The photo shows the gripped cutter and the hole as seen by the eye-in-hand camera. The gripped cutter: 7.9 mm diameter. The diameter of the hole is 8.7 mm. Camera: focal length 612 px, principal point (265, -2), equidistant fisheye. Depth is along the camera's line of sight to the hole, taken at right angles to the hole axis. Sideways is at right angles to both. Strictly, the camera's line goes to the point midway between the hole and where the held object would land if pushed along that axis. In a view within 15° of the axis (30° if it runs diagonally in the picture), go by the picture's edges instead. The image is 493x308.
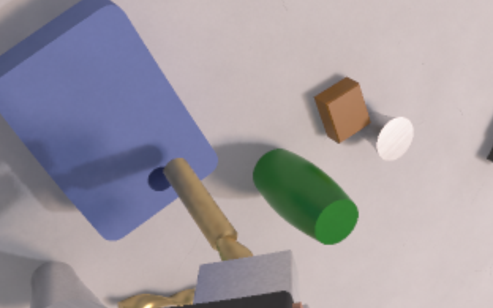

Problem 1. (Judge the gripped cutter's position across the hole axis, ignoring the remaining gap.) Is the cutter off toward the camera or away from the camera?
toward the camera

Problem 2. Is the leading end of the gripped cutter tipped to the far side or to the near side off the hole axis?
near side

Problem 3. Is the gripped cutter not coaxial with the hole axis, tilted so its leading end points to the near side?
yes

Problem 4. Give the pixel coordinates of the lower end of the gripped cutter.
(174, 166)

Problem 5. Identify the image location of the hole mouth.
(160, 179)

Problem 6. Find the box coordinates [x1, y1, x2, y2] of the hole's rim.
[147, 166, 173, 191]

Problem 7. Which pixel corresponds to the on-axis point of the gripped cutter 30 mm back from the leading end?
(221, 235)

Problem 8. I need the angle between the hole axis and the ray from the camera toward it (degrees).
32 degrees

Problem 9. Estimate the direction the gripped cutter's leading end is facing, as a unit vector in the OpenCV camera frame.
[-0.51, -0.44, 0.74]

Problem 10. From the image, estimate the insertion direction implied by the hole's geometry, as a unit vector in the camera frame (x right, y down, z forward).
[-0.46, -0.17, 0.87]

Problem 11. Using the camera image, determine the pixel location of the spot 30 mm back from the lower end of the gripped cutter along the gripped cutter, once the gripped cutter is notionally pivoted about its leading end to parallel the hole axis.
(214, 213)

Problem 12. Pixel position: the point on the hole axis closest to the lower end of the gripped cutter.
(168, 189)

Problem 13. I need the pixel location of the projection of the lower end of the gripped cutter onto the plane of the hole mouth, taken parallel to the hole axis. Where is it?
(166, 156)
